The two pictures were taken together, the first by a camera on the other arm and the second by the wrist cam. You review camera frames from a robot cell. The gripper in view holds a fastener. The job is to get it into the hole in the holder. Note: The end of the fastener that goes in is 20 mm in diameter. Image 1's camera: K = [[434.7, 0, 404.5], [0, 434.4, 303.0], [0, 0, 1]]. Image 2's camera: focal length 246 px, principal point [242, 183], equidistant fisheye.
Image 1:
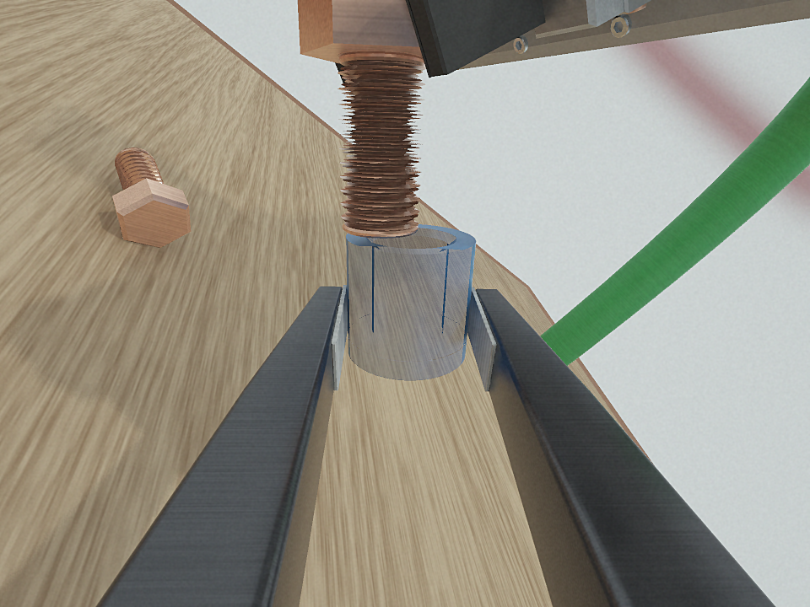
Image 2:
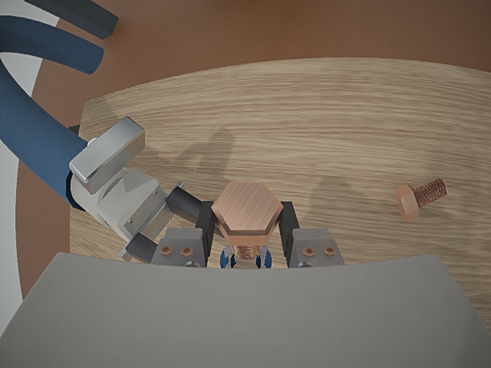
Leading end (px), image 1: [380, 230]
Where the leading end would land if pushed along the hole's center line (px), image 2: [246, 248]
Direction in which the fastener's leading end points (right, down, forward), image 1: [-0.03, 0.93, 0.37]
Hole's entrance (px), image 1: [410, 236]
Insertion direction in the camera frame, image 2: [0.00, 0.61, 0.79]
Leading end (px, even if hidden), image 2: [246, 246]
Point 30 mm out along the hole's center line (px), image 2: [246, 242]
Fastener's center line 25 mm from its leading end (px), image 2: [246, 230]
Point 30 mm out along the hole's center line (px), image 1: [415, 114]
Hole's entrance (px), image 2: [245, 260]
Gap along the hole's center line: 3 mm
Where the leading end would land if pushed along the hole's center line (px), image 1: [380, 240]
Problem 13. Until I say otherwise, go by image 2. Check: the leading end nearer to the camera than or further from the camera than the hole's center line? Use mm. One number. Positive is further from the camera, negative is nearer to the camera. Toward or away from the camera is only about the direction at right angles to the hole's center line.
9
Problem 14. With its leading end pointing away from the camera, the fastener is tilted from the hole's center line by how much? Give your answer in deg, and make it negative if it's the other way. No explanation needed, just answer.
0
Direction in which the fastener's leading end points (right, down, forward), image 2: [0.00, 0.61, 0.79]
